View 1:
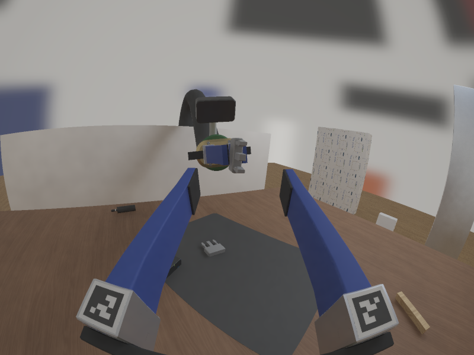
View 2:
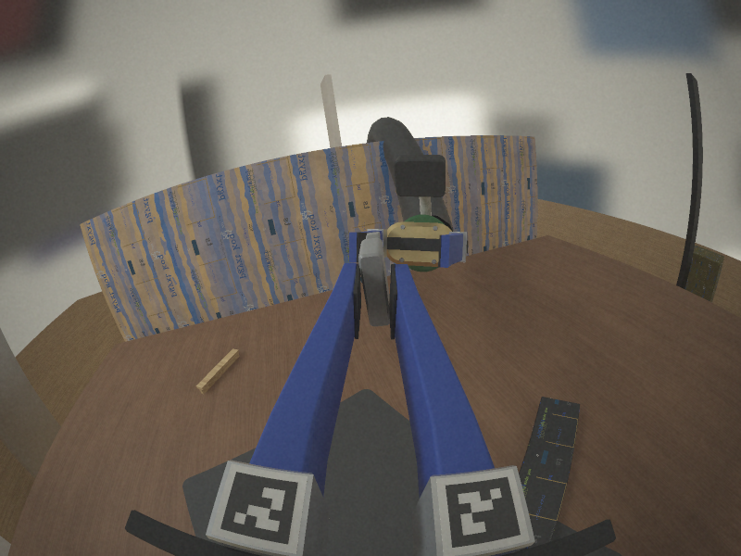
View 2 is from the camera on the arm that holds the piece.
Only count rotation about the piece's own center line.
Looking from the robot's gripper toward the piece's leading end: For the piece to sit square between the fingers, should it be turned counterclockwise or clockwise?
Clockwise

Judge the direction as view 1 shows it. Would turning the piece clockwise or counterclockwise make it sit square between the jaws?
Counterclockwise

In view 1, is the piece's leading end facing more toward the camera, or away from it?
Toward
